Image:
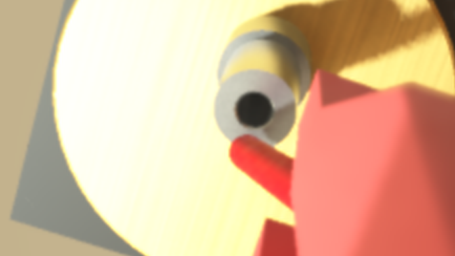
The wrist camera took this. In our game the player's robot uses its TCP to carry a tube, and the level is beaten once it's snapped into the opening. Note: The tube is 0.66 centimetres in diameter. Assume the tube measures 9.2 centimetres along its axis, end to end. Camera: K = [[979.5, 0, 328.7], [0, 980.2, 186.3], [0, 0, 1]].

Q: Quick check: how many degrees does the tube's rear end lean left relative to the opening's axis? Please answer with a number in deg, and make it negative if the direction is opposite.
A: -12
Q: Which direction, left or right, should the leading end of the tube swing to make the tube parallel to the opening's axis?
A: right
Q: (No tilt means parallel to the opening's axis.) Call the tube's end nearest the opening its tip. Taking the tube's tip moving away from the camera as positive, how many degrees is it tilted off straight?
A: 16°
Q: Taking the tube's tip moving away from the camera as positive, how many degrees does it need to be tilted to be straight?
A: -16°
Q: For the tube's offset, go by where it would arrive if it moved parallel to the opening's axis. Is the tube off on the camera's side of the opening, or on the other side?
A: the other side
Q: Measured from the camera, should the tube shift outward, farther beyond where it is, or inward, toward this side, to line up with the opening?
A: Inward
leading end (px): (246, 152)
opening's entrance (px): (254, 110)
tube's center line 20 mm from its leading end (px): (269, 167)
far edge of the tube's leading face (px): (242, 170)
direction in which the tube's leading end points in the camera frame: [-0.27, -0.16, 0.95]
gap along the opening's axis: 8.5 mm
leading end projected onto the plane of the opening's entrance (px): (250, 137)
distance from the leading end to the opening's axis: 5.4 mm
